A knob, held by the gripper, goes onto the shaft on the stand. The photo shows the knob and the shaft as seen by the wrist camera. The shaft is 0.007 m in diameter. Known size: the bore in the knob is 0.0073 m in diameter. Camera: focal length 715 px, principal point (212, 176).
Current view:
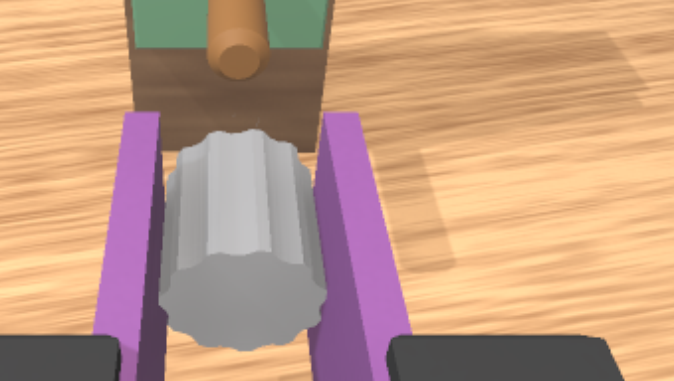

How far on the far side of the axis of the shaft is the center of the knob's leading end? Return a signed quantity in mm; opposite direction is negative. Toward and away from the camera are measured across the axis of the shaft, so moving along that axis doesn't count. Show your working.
Leading end at (238, 183), shaft at (239, 62)
Gap along the axis ≈ 11.8 mm
Pushed straight on, it lands at (236, 113)
Its miss has a component of 51.1 px further from the camera
Scale that way ≈ 7.24 px/mm
Offset = 51.1 / 7.24 = 7.1 mm
Answer: 7.1

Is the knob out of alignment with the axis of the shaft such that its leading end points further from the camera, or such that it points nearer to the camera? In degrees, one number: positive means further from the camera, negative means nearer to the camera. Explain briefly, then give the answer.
If it were straight, the knob would be seen about 44° from end-on
It's seen about 44° from end-on
Its tail end leans 44 - 44 = 0°
Answer: 0

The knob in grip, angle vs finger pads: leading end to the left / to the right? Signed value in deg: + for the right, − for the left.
0

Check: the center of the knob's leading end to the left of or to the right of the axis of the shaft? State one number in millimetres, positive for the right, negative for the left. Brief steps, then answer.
Leading end at (238, 183), shaft at (239, 62)
Gap along the axis ≈ 11.8 mm
Pushed straight on, it lands at (236, 113)
Its miss has a component of 5.0 px to the left
Scale that way ≈ 8.88 px/mm
Offset = 5.0 / 8.88 = 0.6 mm
Answer: -0.6

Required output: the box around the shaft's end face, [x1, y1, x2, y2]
[218, 44, 259, 78]

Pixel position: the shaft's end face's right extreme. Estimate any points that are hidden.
(259, 61)

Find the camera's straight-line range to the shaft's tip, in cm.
7.9 cm

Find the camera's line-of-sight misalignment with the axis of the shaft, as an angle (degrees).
34°

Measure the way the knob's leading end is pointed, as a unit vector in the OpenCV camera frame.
[0.00, -0.69, 0.72]

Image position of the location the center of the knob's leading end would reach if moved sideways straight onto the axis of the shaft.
(242, 130)

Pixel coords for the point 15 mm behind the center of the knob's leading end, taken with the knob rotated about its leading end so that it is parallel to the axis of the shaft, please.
(243, 300)
